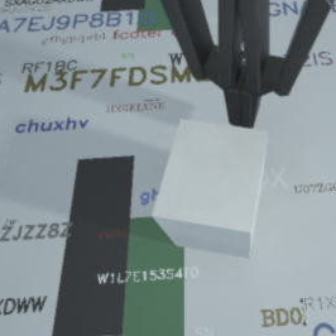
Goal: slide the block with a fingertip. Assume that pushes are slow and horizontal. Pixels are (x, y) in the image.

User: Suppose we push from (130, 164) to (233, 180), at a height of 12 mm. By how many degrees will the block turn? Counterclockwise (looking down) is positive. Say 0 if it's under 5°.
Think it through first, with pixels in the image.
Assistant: In the image, it goes mostly right.
The center of mass is at (217, 194). Projected to the push's height, it's at (219, 204).
The push's line passes above the center of mass.
Pushing right, above the center of mass, turns it clockwise.
Answer: -58
